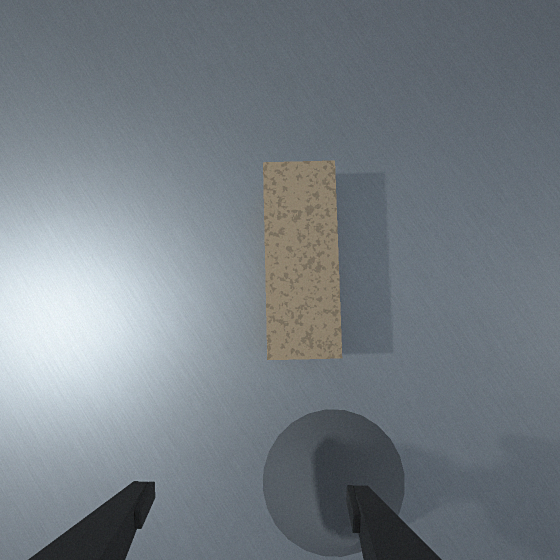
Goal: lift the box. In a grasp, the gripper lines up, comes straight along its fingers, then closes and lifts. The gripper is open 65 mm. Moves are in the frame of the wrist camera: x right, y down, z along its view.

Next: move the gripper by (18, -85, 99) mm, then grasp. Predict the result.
It's held firmly, and lifts cleanly.
